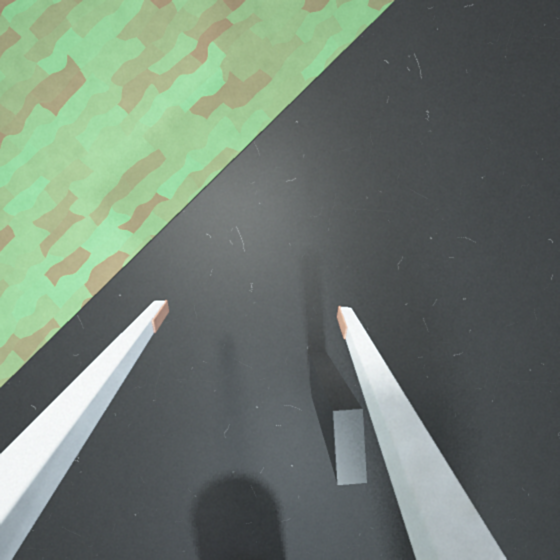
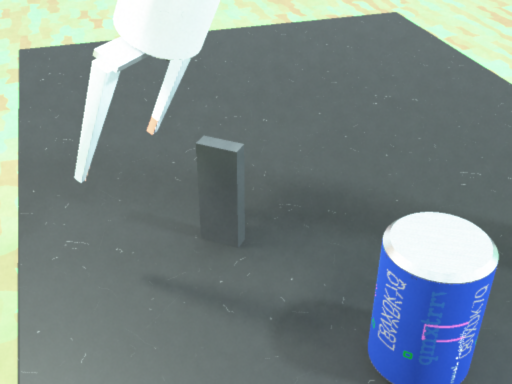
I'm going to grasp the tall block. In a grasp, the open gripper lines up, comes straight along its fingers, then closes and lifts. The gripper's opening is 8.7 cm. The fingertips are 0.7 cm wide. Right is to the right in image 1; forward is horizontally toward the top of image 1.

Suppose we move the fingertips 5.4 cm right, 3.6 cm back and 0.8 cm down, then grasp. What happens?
The fingers miss it, and close on air.

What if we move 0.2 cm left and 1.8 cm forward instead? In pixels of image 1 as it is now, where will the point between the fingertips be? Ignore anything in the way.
(250, 274)

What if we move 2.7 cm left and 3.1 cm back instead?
(201, 368)
